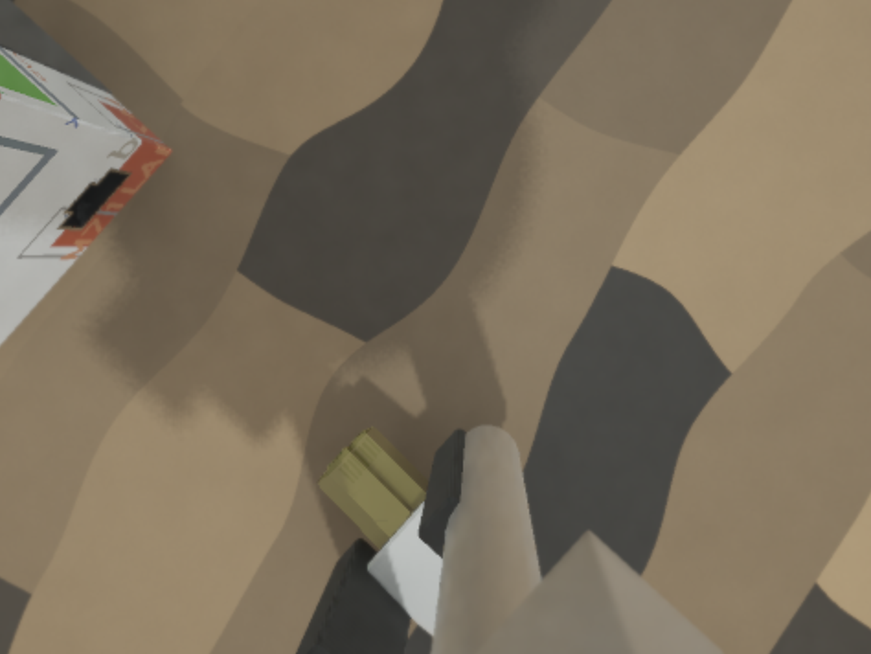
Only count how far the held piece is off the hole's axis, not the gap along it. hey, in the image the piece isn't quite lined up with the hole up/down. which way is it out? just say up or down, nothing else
down
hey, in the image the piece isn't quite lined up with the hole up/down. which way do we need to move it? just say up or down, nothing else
up
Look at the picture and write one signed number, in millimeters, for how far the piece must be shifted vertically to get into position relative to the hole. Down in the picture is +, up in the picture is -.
-3 mm
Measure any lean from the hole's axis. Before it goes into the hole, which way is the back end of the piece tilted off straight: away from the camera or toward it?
The back end is tilted 10° toward the camera.
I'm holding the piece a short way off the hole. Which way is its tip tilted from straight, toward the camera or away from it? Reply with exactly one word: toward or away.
away
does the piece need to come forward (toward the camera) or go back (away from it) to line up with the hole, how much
forward, 2 mm
